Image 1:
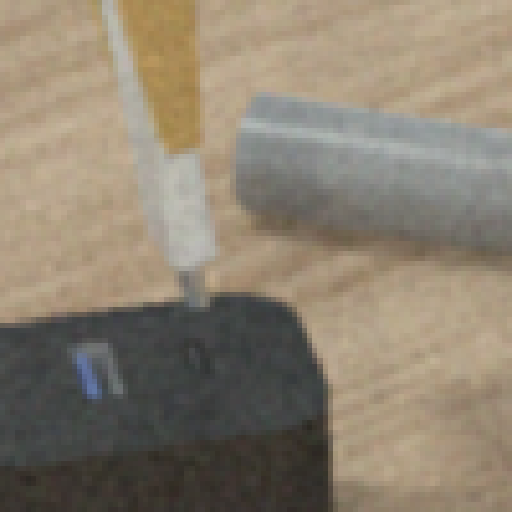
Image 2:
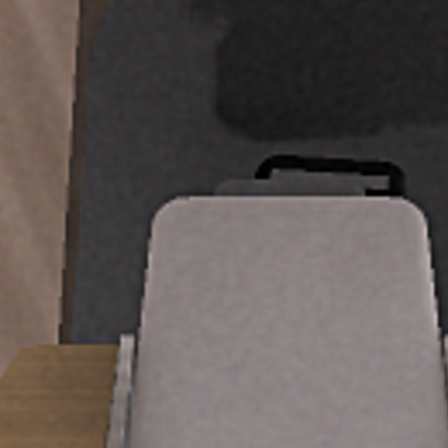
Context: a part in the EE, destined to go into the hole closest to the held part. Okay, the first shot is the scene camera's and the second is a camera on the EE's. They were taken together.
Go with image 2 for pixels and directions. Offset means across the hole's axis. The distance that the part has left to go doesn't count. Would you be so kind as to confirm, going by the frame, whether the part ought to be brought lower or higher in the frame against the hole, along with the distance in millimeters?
Lower, 0.8 mm
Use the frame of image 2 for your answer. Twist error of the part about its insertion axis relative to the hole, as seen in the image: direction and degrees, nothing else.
counterclockwise 5°
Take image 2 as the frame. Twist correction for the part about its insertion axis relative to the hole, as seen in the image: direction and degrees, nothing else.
clockwise 5°
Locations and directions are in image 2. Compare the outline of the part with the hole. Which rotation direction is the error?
Counterclockwise
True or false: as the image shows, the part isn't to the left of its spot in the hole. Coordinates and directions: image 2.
False
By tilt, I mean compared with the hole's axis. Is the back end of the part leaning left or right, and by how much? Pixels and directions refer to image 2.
Left, 5°
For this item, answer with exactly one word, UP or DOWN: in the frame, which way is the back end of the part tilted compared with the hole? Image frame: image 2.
DOWN
